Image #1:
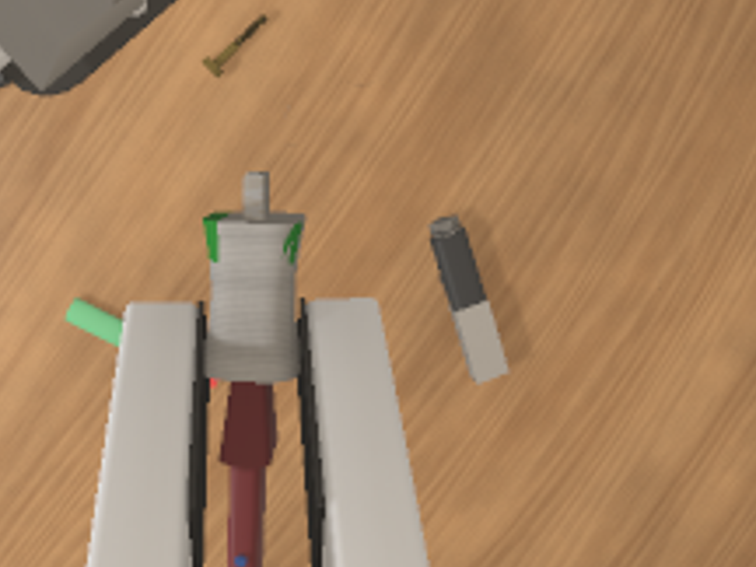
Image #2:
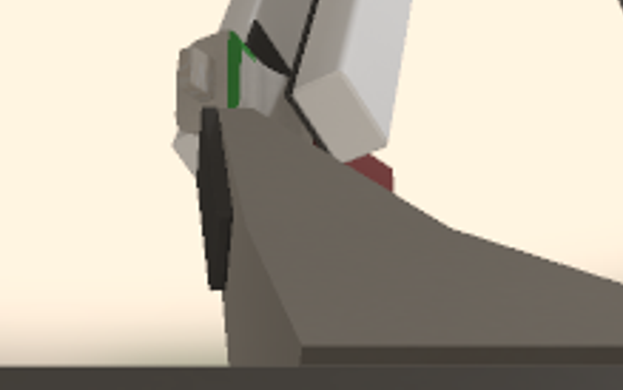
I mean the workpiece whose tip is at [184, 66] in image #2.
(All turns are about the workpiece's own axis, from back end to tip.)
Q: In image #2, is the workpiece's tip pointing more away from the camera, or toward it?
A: Toward

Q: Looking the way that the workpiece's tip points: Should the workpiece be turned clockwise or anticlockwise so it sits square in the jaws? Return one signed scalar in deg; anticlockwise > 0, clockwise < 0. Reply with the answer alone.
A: -7
